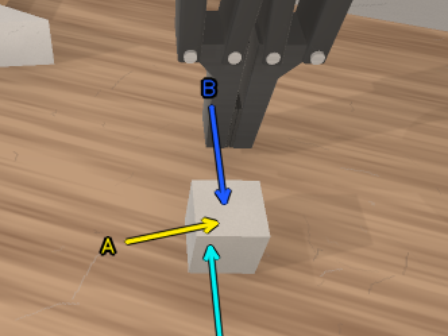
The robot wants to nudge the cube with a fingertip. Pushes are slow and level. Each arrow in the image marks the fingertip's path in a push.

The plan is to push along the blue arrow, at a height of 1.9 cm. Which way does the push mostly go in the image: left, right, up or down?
down

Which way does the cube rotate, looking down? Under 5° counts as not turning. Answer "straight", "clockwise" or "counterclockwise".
straight
